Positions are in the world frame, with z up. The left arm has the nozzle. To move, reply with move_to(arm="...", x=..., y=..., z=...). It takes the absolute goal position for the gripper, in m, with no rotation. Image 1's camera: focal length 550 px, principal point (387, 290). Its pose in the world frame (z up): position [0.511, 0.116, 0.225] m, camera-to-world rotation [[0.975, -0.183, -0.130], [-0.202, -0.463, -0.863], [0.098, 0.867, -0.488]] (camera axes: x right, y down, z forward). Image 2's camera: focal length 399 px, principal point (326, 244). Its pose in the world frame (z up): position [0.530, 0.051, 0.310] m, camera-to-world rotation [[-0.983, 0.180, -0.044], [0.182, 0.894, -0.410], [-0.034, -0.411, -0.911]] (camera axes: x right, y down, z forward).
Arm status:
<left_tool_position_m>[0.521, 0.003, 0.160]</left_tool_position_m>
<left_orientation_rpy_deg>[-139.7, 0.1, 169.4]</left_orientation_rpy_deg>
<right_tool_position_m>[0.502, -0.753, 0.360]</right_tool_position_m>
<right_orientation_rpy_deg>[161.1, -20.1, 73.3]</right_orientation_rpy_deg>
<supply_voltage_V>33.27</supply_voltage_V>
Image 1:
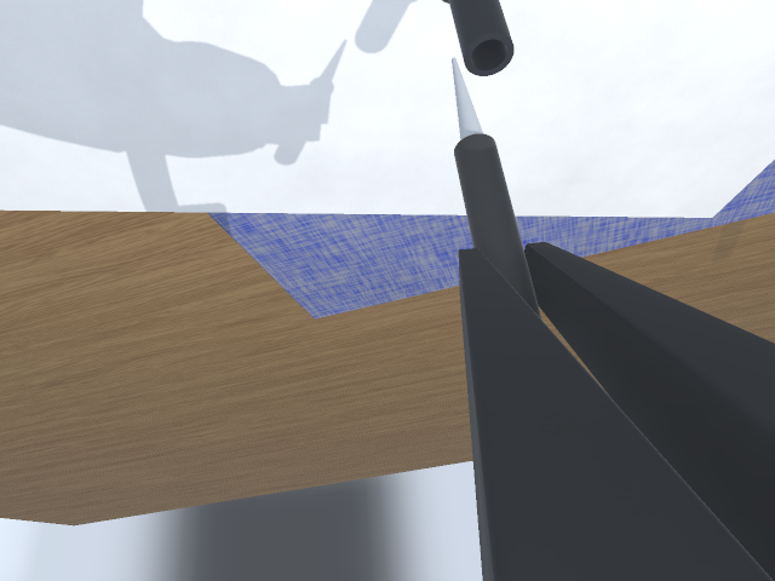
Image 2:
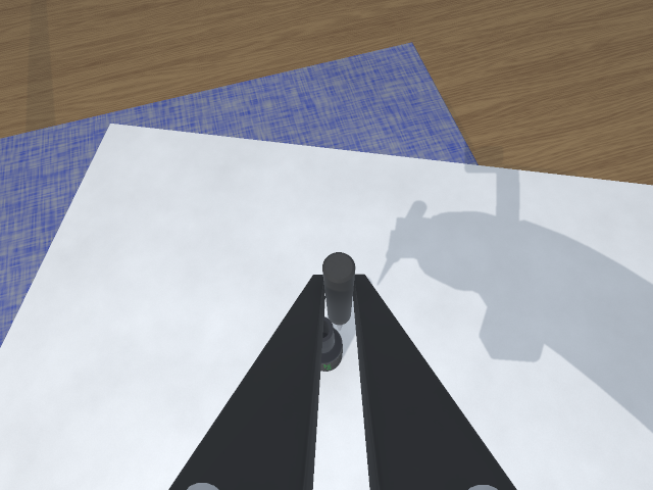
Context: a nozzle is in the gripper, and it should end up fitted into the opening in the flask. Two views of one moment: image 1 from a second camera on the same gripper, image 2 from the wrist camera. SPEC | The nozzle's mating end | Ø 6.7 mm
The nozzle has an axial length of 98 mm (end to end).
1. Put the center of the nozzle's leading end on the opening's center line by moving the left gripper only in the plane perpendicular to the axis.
move_to(arm="left", x=0.532, y=0.000, z=0.160)
